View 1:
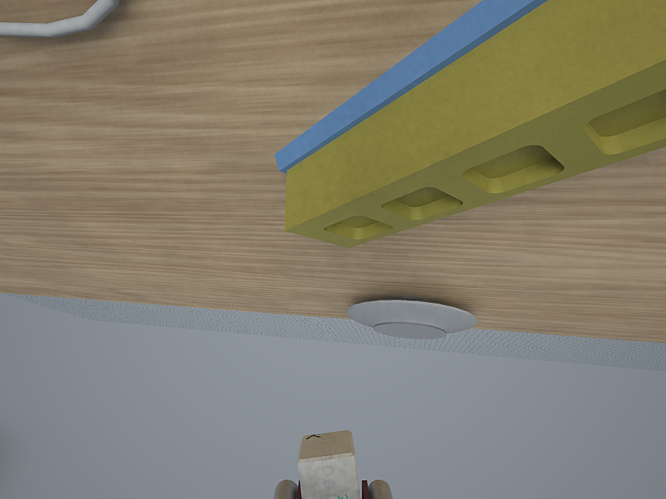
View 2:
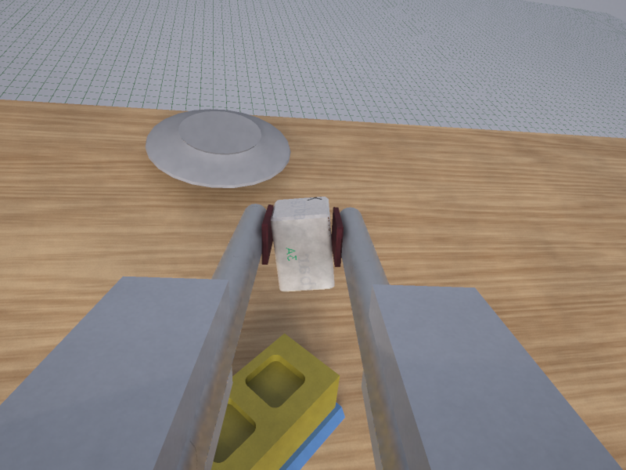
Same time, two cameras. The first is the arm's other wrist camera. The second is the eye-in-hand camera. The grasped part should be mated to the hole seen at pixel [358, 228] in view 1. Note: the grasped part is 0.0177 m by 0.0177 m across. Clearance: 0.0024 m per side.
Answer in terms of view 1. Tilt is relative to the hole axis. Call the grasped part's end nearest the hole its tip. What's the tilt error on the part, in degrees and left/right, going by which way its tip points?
6.7° left
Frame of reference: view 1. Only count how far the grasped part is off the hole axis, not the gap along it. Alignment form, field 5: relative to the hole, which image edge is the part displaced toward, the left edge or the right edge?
Left edge
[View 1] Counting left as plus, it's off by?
12.3 mm
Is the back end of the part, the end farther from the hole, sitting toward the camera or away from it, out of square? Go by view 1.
Away from it
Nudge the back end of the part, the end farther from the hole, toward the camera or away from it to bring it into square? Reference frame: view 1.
Toward the camera
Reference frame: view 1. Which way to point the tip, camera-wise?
Away from the camera.
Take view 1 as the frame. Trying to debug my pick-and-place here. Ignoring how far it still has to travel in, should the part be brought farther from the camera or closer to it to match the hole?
Farther
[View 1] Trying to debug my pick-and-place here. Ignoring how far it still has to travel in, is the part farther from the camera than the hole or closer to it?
Closer
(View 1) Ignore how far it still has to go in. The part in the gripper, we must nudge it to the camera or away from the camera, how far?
Away from the camera, 12.1 mm.
